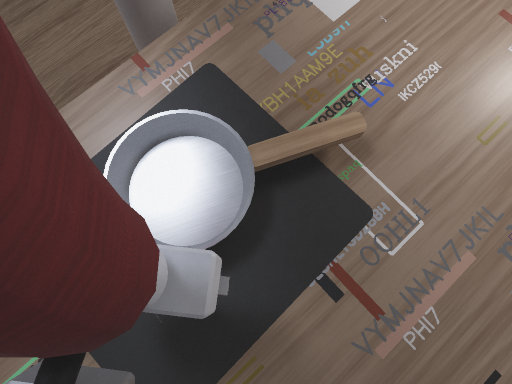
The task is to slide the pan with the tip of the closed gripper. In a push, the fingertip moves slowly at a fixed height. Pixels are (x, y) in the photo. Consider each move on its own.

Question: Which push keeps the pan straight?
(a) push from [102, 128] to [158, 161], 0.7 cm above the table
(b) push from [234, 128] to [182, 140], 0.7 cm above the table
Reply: (a)

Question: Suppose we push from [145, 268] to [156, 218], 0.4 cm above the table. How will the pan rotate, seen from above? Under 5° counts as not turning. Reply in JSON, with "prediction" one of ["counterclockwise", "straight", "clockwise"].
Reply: {"prediction": "clockwise"}

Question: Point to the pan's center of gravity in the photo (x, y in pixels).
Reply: [193, 183]

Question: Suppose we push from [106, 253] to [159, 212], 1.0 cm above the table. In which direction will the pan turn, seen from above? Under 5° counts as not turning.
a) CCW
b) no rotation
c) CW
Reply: b

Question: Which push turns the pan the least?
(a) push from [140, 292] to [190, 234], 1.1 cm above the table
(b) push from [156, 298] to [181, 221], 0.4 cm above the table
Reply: (b)

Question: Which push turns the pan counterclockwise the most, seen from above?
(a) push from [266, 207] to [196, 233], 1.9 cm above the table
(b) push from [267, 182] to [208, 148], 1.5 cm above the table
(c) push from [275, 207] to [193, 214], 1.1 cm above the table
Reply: (b)

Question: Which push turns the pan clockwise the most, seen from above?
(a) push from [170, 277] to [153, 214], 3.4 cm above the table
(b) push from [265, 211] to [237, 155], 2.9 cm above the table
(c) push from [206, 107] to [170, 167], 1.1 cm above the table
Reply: (a)
